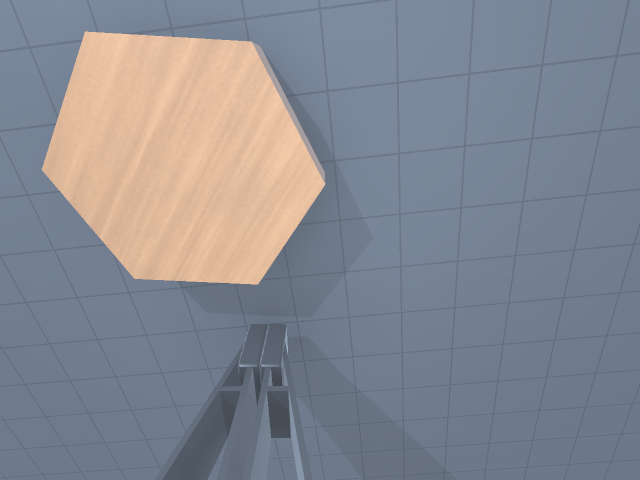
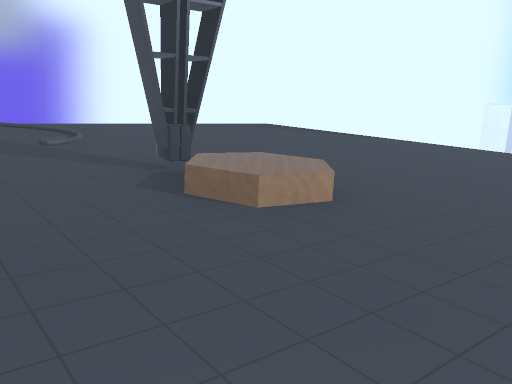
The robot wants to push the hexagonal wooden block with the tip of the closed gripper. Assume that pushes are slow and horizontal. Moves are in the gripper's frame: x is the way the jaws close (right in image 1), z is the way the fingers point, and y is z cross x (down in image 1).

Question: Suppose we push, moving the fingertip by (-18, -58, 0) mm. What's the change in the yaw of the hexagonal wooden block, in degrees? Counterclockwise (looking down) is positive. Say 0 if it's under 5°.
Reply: 0
